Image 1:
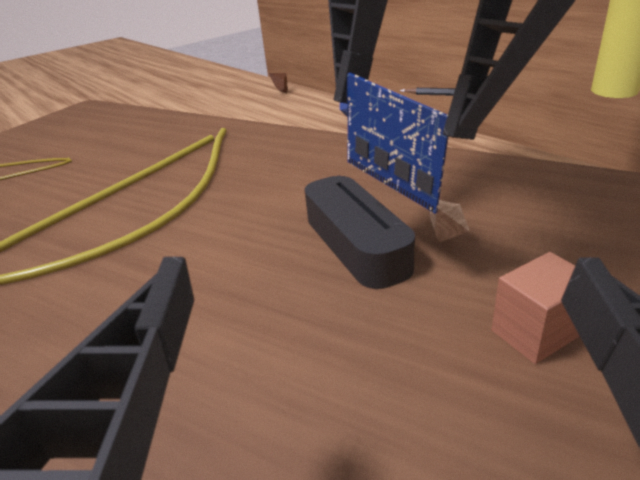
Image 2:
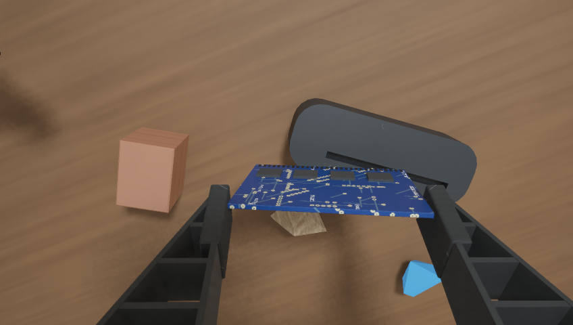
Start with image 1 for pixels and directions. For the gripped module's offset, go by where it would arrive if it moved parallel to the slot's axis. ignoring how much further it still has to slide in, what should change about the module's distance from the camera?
make it farther
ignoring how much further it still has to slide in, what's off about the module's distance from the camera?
it's too close
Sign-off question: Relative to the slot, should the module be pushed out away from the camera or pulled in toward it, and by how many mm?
Out away from the camera, 30 mm
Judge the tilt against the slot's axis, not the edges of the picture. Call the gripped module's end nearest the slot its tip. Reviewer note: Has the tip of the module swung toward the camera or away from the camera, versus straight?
The tip has swung 7° away from the camera.
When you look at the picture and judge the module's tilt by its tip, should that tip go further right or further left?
The tip should go further right.
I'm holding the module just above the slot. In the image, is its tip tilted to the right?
No
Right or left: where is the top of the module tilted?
right
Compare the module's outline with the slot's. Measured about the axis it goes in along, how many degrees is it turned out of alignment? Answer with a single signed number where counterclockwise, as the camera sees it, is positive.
+15 degrees
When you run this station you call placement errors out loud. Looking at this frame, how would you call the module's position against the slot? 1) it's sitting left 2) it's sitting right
2
